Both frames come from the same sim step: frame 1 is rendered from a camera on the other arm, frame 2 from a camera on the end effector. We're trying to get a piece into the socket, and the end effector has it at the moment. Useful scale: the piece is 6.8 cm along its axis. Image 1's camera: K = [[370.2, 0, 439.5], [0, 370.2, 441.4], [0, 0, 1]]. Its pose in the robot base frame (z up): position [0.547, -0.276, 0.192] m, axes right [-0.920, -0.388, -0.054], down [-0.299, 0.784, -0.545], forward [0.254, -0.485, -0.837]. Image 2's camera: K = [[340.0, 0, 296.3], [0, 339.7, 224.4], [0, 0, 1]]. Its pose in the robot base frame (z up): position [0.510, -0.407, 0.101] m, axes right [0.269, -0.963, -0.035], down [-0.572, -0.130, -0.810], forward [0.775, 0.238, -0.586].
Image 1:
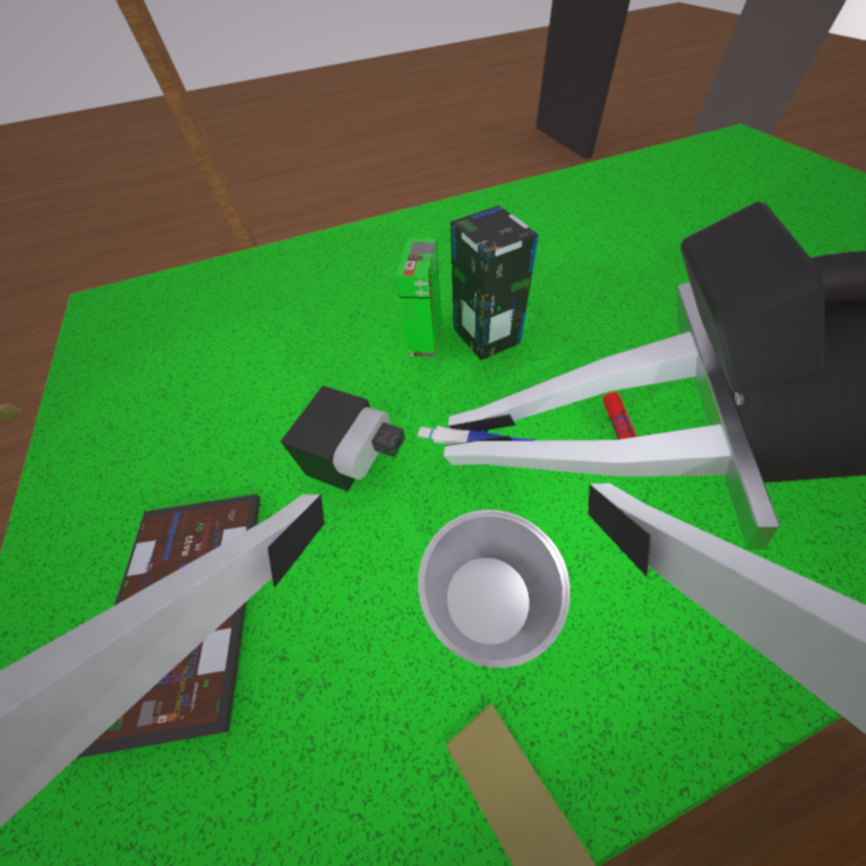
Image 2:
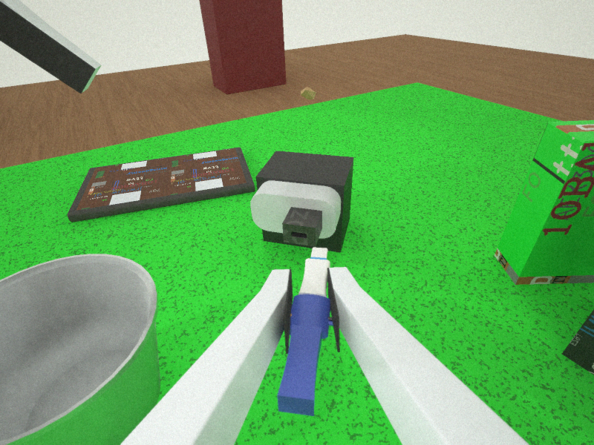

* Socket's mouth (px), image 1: (399, 443)
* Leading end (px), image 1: (419, 431)
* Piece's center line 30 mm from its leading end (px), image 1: (468, 439)
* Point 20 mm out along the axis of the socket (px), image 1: (429, 453)
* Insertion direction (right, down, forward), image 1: [-0.92, -0.30, 0.25]
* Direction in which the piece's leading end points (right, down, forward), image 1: [-0.95, -0.15, 0.26]
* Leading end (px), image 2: (320, 249)
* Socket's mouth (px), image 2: (299, 235)
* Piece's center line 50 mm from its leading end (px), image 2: (304, 347)
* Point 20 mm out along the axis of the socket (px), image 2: (285, 264)
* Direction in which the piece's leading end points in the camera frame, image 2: [0.15, -0.51, 0.85]
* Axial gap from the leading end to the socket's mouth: 8.4 mm
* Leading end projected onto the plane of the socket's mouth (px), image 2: (324, 237)
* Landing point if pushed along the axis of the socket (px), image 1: (407, 427)
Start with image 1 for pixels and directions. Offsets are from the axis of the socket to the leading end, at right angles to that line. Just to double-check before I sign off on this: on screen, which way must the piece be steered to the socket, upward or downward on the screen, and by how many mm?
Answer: Downward, 10.3 mm
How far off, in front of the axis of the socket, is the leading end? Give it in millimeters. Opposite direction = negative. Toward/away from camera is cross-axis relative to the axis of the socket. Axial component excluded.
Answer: -5.0
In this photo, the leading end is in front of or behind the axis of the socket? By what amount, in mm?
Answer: Behind, 5.0 mm
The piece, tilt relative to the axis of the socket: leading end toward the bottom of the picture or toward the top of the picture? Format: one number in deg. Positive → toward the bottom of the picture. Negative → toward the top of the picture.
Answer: +8.7
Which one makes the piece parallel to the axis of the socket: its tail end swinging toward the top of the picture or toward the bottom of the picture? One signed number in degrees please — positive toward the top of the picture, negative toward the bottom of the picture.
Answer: -8.7
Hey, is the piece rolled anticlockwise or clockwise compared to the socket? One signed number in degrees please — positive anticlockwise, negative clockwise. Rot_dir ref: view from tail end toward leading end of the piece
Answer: -0.1
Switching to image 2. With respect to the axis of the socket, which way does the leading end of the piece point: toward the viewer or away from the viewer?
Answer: Away
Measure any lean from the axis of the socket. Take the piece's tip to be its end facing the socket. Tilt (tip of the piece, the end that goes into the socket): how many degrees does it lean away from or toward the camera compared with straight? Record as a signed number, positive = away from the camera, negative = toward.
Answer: 6.8°
